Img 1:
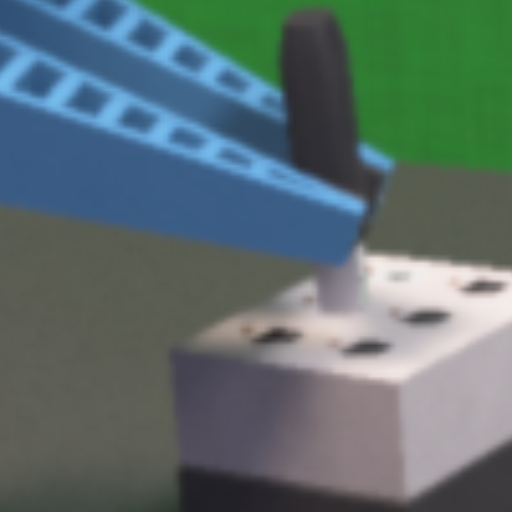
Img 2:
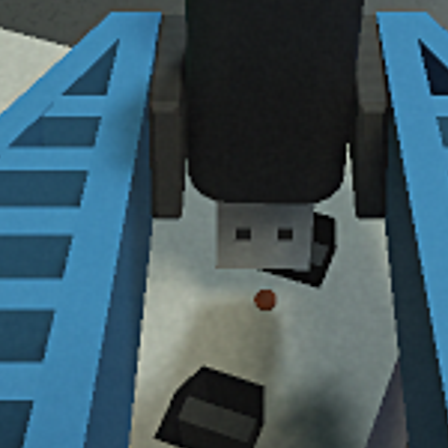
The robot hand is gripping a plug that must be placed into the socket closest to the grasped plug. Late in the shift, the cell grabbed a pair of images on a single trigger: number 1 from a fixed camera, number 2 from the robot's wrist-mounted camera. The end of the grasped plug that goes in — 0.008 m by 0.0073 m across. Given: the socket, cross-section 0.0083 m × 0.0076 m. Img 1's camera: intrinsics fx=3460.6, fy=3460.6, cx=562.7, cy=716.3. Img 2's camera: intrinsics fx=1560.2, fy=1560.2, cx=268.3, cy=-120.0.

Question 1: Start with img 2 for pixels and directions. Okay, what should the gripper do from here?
Swing the plug's upper end 4.9° to the left and 2.1° away from the viewer, pivoting on its tip. Twist it 21.4° clockwise, as seen from its upper end. Shift the plug 2.6 mm to the right and 3.4 mm away from the viewer. Then guide it straight in.
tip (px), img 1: [346, 306]
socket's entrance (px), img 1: [367, 348]
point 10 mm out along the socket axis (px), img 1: [362, 291]
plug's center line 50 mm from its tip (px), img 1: [308, 16]
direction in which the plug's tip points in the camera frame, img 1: [0.09, 0.87, 0.48]
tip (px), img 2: [262, 233]
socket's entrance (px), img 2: [291, 241]
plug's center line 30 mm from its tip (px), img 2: [273, 13]
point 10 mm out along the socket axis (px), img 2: [286, 177]
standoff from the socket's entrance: 6.8 mm
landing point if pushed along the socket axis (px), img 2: [266, 276]
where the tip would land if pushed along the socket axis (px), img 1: [349, 344]
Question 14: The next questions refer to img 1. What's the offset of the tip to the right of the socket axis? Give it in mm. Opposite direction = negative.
-2.9
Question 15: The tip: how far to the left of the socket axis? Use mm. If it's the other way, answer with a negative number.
+2.9
